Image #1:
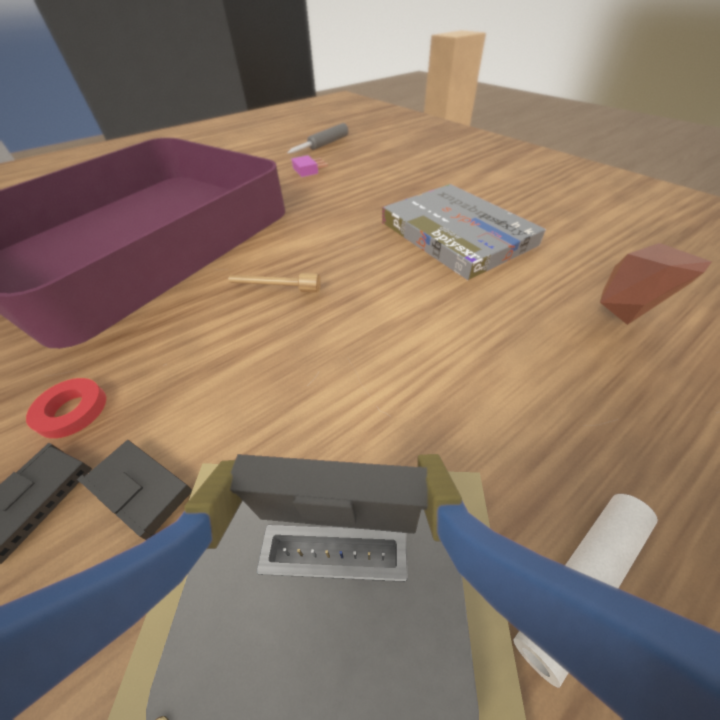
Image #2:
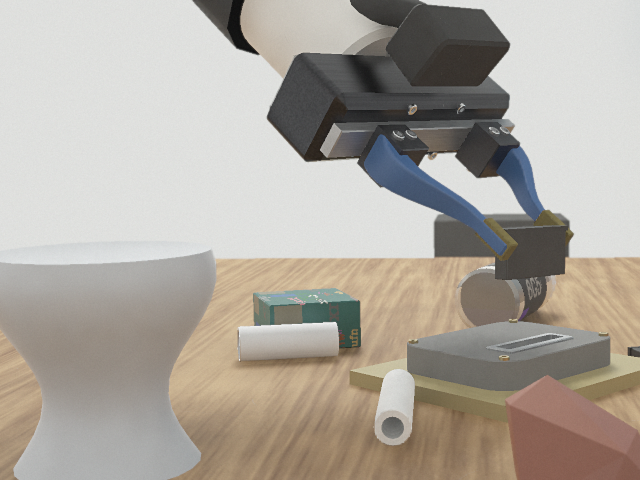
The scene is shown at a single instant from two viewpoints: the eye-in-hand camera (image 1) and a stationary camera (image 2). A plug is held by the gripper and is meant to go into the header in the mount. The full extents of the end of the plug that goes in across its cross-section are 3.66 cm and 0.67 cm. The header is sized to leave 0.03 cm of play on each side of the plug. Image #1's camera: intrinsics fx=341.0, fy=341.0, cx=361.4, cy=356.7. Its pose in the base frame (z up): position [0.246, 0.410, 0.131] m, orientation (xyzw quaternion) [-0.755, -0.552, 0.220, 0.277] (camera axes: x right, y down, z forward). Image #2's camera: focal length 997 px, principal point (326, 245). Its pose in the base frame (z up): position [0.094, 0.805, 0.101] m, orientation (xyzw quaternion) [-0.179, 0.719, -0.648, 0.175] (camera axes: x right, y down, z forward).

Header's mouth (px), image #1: (333, 550)
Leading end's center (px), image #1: (337, 511)
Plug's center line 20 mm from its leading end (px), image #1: (326, 479)
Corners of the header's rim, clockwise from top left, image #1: (273, 534), (396, 539), (397, 568), (267, 562)
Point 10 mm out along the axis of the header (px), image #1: (329, 542)
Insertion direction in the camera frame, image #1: [0.03, 0.66, 0.75]
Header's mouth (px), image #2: (530, 341)
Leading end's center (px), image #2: (530, 276)
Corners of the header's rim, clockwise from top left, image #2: (495, 346), (550, 334), (564, 336), (509, 349)
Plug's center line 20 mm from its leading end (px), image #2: (531, 227)
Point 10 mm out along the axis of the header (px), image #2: (530, 317)
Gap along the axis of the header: 28 mm
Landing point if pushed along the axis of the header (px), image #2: (530, 343)
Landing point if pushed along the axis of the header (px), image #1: (345, 541)
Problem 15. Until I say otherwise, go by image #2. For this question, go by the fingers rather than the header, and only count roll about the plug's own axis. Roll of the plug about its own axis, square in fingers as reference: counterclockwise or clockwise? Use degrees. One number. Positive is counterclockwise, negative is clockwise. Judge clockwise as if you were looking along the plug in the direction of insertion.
-7
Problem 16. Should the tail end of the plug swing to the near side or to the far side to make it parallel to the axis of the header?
Near side
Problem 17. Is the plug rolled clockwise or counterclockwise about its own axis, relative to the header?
Clockwise
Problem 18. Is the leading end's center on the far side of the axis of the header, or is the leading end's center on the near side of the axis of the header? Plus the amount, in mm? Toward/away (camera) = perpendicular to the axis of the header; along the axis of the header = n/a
Near side, 4 mm
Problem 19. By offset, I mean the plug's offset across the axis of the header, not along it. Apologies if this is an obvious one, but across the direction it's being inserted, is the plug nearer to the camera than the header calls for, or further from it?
nearer
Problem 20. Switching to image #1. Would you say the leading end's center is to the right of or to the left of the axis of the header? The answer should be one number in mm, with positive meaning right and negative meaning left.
3
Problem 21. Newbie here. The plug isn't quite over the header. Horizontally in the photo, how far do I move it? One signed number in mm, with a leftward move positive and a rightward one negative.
+3 mm
